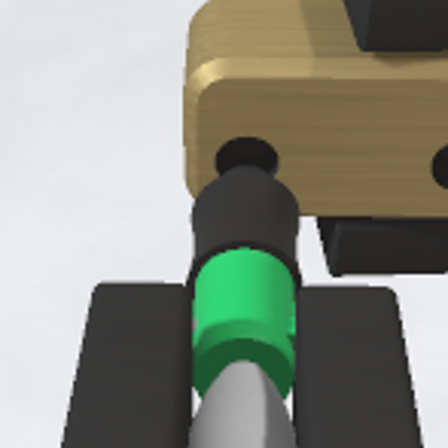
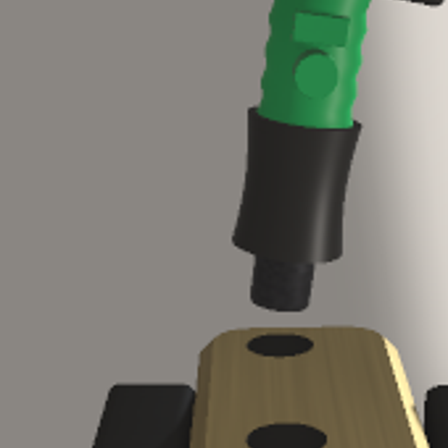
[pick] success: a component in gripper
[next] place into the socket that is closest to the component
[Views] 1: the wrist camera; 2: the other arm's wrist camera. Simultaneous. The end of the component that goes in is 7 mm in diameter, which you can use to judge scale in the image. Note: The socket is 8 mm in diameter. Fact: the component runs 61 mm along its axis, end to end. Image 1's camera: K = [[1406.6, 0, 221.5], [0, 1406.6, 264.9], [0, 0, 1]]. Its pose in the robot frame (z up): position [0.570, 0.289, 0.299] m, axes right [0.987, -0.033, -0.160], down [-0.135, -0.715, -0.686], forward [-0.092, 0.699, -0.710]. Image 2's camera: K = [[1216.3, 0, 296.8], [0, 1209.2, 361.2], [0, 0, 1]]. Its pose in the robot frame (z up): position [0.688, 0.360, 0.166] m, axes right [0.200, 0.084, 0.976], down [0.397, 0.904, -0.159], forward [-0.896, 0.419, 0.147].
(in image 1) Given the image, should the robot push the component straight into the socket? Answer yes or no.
No. Tilt the component's back end 8° away from the camera, pivoting on its leading end. Then guide it straight in.
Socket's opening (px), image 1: (246, 162)
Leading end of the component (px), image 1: (246, 189)
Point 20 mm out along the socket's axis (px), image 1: (244, 270)
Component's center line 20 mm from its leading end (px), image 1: (244, 282)
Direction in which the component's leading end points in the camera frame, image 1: [0.02, -0.54, 0.84]
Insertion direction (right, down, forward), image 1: [0.03, -0.66, 0.75]
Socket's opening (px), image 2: (279, 345)
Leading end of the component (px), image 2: (279, 302)
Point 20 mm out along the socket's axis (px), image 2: (278, 177)
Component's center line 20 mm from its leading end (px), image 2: (302, 132)
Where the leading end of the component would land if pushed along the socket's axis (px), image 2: (279, 344)
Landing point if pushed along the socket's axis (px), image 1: (246, 163)
